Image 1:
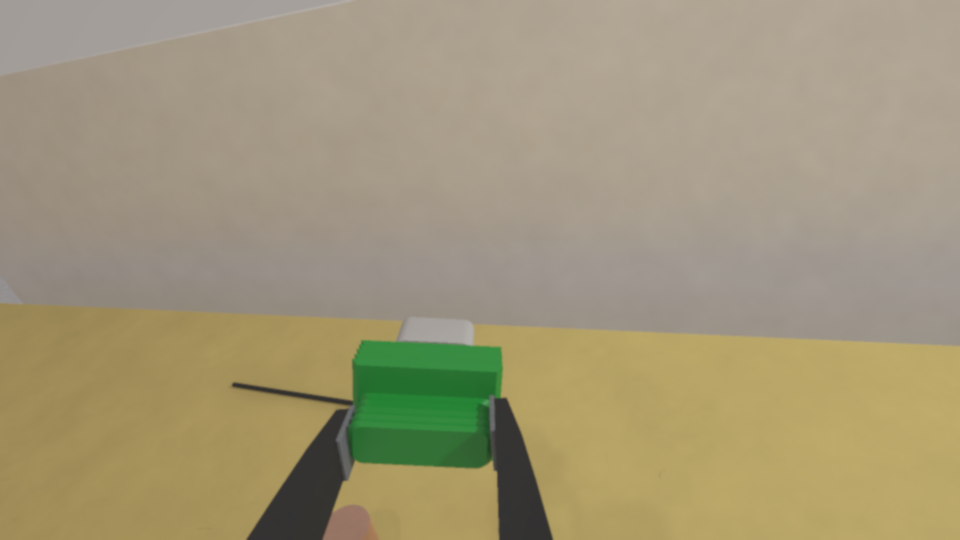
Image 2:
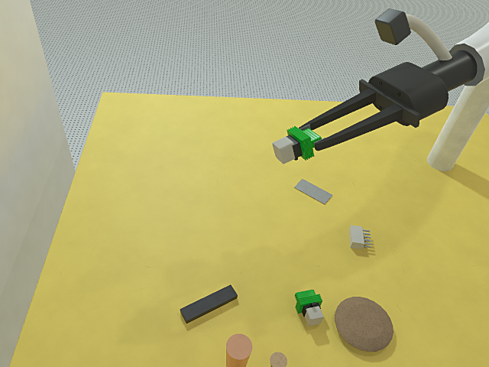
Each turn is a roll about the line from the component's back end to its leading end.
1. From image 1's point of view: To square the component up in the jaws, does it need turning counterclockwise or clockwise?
counterclockwise
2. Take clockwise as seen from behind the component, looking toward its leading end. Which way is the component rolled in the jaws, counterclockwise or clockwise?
clockwise
